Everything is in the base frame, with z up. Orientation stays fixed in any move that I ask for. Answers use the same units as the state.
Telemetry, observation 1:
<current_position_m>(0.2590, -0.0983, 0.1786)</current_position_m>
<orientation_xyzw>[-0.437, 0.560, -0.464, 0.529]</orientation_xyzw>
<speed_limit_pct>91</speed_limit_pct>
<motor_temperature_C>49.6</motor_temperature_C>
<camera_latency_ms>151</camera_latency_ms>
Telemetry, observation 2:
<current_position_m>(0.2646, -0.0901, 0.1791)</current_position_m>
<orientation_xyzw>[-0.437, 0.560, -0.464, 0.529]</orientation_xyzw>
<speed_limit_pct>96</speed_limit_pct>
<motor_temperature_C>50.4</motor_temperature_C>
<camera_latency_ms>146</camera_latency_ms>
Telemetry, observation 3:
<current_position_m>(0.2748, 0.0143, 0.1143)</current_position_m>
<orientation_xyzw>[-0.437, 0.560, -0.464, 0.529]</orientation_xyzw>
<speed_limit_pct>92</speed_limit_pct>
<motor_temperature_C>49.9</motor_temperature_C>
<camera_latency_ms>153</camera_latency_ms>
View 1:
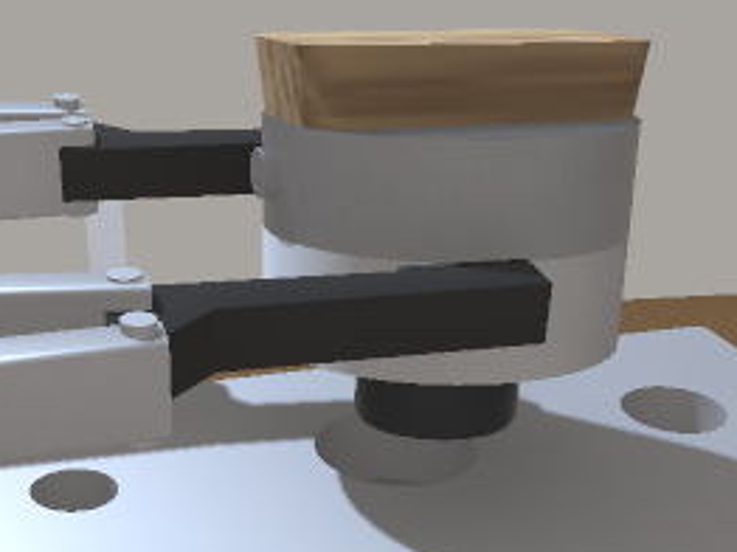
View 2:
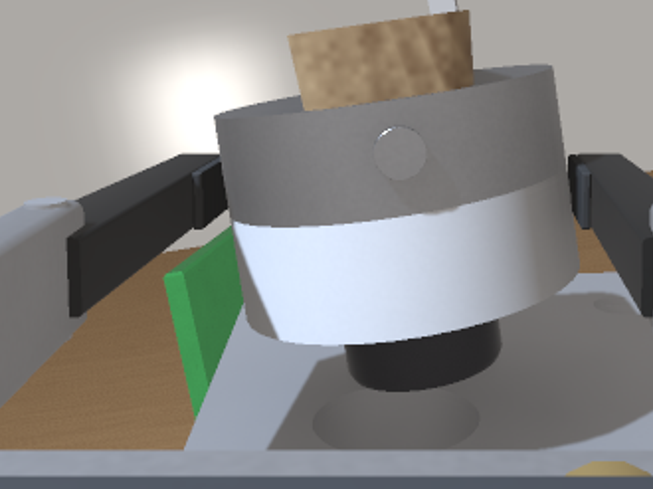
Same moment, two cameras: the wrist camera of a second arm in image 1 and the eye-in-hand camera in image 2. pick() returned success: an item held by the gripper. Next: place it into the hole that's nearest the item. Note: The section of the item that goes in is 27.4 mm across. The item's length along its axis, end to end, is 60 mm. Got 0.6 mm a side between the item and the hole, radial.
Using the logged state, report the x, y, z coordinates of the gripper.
(0.2748, 0.0143, 0.1143)
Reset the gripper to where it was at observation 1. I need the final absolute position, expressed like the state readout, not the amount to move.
(0.2590, -0.0983, 0.1786)
